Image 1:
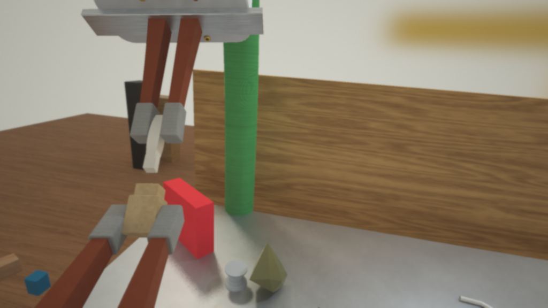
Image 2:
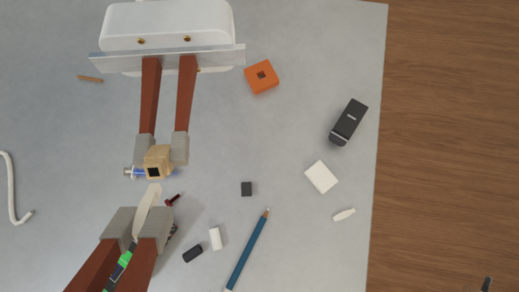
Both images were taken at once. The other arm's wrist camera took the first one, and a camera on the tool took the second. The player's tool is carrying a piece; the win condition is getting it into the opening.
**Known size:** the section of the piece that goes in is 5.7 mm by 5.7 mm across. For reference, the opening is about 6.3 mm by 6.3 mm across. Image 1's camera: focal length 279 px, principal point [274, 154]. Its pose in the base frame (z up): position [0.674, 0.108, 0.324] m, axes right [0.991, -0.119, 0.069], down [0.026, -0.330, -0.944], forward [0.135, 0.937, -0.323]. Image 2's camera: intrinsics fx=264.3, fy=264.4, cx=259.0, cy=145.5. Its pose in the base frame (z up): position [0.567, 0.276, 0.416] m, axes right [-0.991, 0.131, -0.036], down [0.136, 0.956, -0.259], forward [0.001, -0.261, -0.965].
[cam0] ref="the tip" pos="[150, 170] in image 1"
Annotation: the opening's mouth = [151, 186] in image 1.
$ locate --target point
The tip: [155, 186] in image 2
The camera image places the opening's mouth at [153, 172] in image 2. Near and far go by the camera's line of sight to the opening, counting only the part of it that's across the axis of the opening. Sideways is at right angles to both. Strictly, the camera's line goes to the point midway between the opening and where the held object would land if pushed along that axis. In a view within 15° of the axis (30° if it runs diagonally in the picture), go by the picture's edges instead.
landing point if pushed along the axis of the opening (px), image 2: [160, 176]
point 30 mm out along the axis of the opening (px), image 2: [134, 204]
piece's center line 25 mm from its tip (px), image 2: [143, 221]
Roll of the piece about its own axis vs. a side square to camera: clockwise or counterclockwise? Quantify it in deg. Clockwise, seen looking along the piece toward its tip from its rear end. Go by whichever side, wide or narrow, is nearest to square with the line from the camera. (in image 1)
Can't tell exactly from this view: probably between 45 degrees clockwise and 5 degrees clockwise. I'd look again from closer, or from another side.
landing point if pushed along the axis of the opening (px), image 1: [146, 188]
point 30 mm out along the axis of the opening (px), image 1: [160, 133]
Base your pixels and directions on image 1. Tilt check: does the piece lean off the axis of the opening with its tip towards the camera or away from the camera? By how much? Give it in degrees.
towards, 8 degrees
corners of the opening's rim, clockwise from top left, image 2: [147, 168], [157, 167], [160, 176], [149, 176]
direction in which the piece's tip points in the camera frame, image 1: [0.05, 0.86, -0.51]
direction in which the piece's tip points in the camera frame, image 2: [-0.08, -0.57, 0.82]
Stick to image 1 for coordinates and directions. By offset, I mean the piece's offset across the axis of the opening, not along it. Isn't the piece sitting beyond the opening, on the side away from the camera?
Yes
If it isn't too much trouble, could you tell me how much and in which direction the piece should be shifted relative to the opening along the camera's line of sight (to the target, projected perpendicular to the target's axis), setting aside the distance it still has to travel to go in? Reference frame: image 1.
4.8 mm toward the camera
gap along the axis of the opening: 9.9 mm
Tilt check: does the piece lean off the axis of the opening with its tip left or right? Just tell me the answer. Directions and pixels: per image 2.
left
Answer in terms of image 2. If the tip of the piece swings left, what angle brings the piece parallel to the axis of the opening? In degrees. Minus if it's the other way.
-6
